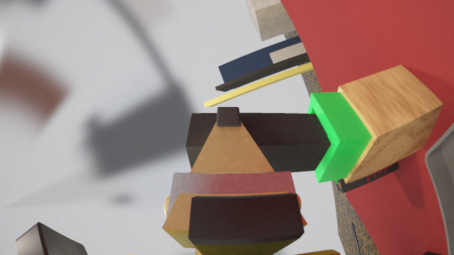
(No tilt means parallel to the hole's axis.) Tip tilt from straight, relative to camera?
5° away from the camera.
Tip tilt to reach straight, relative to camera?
5° toward the camera.
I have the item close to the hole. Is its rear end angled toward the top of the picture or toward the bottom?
Top
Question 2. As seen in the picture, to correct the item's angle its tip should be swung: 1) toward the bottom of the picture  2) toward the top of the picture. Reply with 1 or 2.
2
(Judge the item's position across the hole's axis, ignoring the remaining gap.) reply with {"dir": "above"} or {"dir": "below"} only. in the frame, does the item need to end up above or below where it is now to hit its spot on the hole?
{"dir": "above"}
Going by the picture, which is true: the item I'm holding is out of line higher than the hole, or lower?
lower
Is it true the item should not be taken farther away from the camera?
No
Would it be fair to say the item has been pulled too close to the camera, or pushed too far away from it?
pulled
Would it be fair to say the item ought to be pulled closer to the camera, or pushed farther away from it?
pushed
